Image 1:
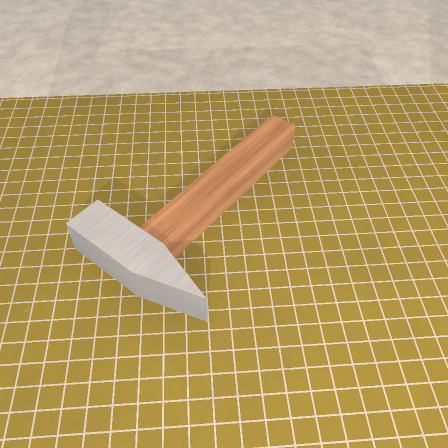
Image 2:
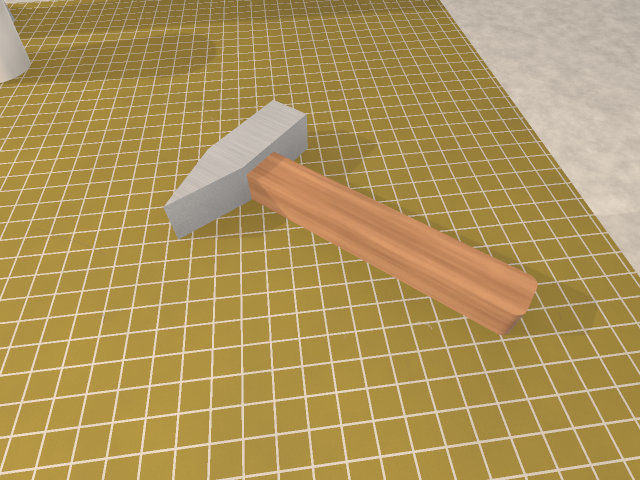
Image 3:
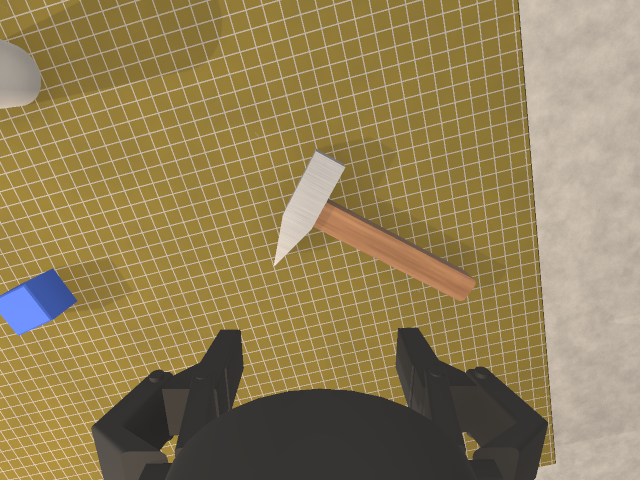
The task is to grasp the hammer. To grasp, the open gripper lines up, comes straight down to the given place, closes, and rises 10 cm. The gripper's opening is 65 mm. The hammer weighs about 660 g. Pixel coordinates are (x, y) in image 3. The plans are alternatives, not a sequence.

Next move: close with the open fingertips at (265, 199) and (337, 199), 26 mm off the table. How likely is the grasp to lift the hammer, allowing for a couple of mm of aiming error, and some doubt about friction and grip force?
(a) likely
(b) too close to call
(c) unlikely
b

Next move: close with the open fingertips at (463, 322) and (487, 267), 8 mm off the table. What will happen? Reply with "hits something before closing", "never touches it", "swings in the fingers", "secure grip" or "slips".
never touches it
